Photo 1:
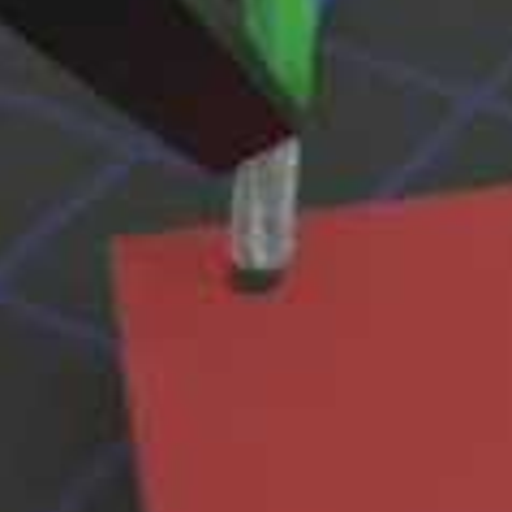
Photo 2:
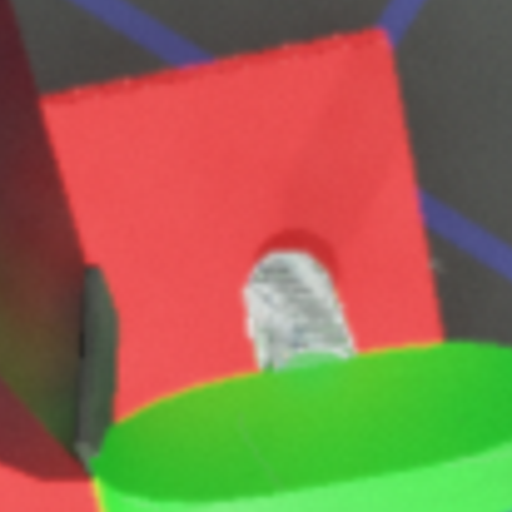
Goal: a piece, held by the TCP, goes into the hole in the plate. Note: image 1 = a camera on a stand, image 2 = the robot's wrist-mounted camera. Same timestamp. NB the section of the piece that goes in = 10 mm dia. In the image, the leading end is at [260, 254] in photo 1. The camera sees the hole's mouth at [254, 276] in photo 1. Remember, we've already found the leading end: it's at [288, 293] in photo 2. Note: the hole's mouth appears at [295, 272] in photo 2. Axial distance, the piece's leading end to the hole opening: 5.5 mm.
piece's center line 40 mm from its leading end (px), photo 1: [273, 48]
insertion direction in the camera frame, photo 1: [-0.04, 0.84, 0.54]
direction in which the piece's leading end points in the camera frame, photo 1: [-0.12, 0.89, 0.43]
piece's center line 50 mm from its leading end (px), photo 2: [334, 460]
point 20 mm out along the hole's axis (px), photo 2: [290, 308]
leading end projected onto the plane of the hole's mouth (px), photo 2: [290, 283]
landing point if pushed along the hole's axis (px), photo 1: [261, 279]

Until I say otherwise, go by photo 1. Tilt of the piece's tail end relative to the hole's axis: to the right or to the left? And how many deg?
right, 6 deg

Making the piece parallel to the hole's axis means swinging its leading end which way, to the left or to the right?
right

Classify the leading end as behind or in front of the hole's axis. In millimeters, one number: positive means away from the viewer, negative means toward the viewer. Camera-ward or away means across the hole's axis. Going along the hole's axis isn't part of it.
-0.8

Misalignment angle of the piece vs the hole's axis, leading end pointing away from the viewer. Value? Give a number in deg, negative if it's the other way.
-6

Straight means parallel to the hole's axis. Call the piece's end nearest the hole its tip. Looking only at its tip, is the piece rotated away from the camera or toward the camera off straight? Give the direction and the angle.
Toward the camera, 6°

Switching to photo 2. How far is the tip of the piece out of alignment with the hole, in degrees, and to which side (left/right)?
6 degrees, left

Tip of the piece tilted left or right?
Left

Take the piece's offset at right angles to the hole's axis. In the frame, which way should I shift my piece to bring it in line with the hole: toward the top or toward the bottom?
top

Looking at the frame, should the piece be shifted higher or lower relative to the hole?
Higher
